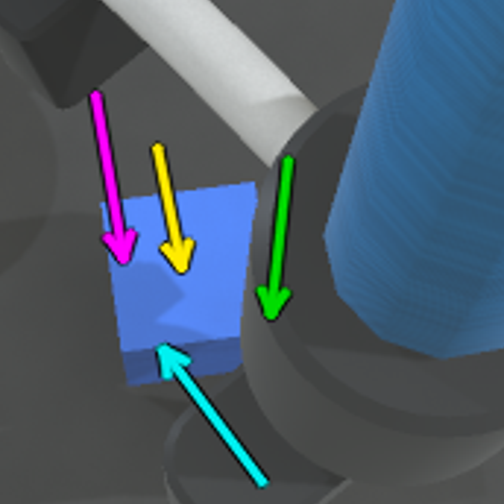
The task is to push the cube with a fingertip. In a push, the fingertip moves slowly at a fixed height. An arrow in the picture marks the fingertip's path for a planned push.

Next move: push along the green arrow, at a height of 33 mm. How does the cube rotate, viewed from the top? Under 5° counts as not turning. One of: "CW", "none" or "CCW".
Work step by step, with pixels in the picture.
The push goes from (288, 160) to (271, 314).
In the picture, it goes mostly down.
The center of mass is at (188, 288). Projected to the push's height, it's at (188, 279).
The push's line passes right of the center of mass.
Pushing down, right of the center of mass, turns it clockwise.
Answer: CW
